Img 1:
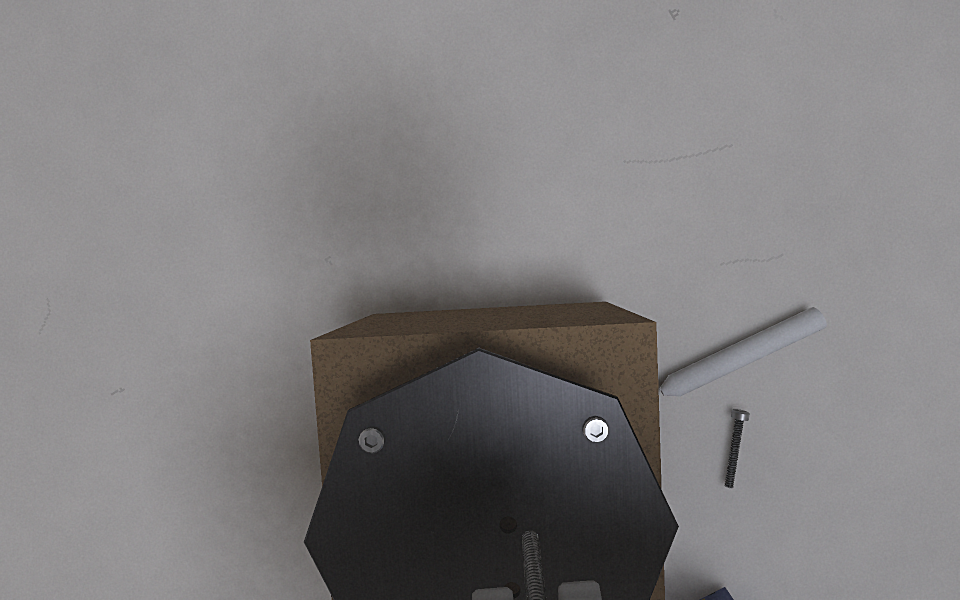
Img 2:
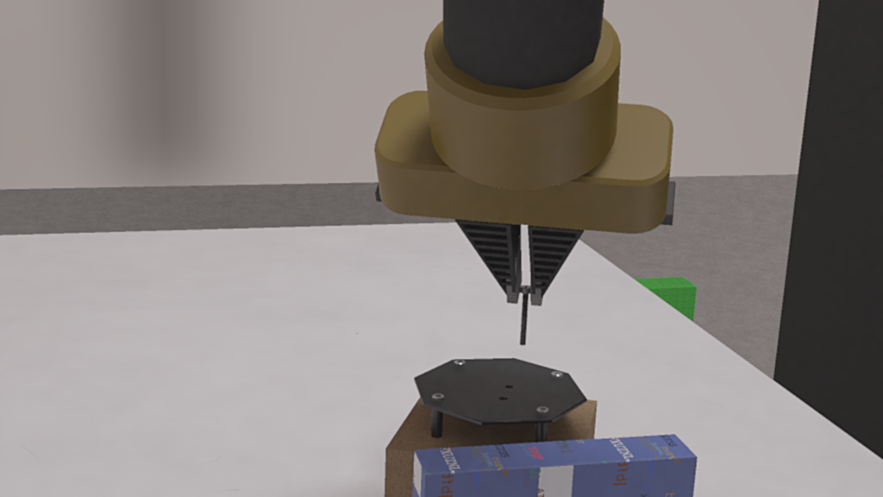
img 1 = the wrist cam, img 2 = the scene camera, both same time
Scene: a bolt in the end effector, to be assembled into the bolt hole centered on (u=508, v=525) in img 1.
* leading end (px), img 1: (530, 537)
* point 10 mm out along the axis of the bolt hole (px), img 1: (508, 550)
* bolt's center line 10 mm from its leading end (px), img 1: (533, 570)
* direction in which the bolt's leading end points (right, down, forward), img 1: [0.02, -0.08, 1.00]
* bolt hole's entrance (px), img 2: (509, 386)
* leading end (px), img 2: (522, 344)
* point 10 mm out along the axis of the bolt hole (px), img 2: (510, 365)
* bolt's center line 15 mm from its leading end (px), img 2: (524, 312)
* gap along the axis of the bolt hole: 18 mm
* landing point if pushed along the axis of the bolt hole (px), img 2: (520, 382)
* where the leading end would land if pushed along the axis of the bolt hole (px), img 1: (526, 493)

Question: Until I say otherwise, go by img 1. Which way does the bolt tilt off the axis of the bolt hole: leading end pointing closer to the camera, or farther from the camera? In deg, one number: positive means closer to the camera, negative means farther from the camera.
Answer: 0

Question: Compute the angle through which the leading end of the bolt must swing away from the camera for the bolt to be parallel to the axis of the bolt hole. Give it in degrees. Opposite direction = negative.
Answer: 0

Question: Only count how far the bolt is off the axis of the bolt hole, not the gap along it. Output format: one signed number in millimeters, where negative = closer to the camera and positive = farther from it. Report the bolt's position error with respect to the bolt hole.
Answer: -7

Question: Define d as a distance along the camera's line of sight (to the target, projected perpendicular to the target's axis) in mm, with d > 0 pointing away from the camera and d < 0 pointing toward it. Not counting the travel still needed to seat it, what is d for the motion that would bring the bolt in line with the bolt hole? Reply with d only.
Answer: 7
